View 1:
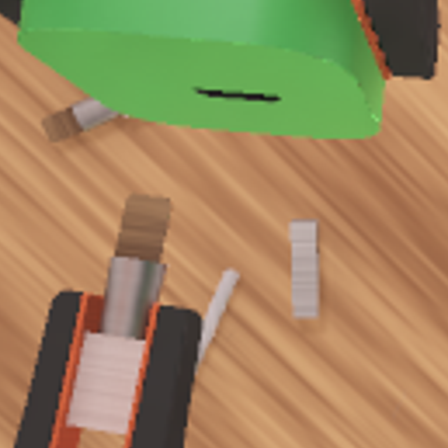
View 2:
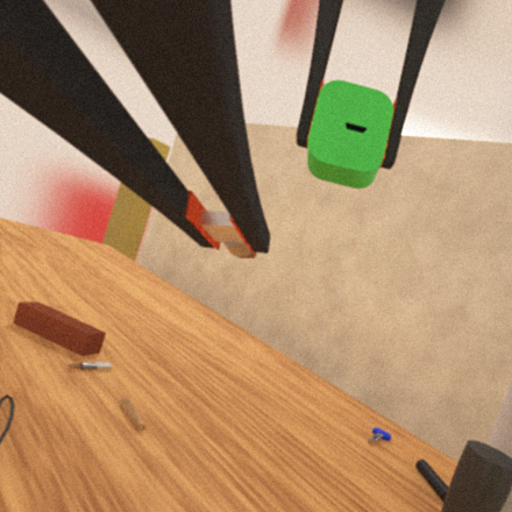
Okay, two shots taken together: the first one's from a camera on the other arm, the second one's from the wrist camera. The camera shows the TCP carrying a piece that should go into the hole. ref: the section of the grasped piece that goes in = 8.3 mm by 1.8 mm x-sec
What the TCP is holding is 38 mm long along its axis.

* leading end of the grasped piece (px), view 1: (152, 196)
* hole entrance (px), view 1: (238, 95)
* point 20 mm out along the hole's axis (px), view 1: (216, 278)
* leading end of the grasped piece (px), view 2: (247, 256)
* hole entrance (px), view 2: (355, 128)
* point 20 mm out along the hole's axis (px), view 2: (363, 95)
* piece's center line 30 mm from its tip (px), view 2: (227, 228)
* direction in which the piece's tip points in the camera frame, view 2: [-0.03, 0.14, 0.99]
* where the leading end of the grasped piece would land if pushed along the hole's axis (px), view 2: (247, 257)
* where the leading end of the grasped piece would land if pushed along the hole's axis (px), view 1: (154, 184)
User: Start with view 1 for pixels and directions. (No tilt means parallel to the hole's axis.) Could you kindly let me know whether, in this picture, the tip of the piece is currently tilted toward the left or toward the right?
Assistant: The tip is tilted toward the right.
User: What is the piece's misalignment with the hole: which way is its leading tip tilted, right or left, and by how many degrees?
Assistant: Right, 4 degrees
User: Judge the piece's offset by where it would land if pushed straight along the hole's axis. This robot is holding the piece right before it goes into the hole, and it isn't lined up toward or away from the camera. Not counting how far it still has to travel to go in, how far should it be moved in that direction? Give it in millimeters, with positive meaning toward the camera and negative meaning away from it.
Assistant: +72 mm
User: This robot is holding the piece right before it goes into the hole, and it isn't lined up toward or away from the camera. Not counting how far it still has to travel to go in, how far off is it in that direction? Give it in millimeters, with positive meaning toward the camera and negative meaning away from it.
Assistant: -72 mm
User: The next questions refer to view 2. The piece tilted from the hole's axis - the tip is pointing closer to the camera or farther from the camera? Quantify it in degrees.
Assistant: closer, 1°
